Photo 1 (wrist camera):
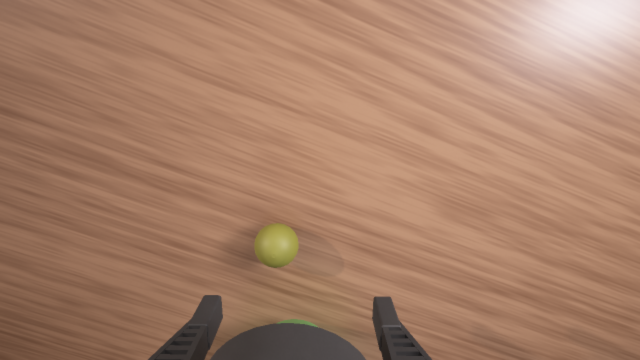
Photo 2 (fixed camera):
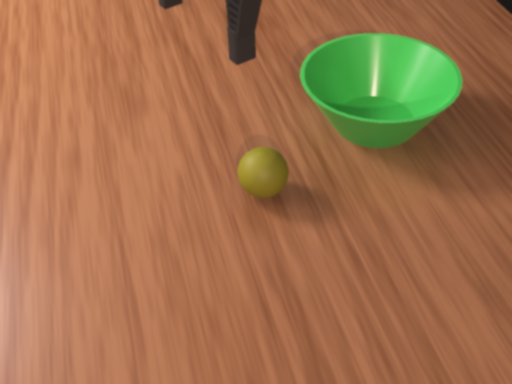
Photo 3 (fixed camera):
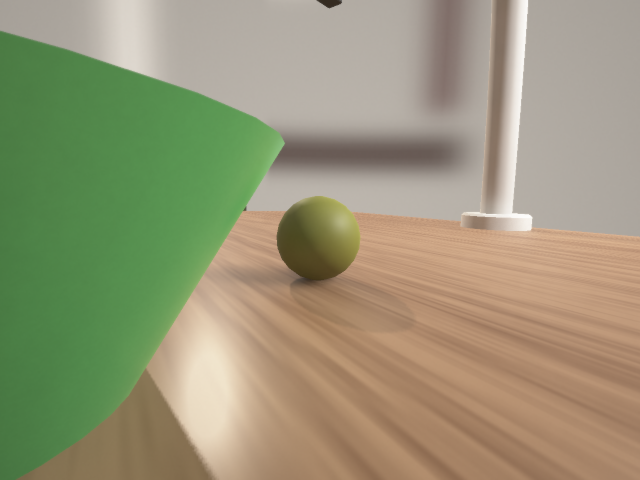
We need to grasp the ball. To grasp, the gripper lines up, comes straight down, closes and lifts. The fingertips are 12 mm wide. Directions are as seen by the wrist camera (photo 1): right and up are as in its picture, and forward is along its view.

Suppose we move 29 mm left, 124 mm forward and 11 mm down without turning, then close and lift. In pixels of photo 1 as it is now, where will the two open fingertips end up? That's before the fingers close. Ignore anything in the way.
[230, 267] and [318, 267]

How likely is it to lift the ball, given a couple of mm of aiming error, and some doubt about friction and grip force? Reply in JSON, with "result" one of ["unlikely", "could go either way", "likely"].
{"result": "unlikely"}
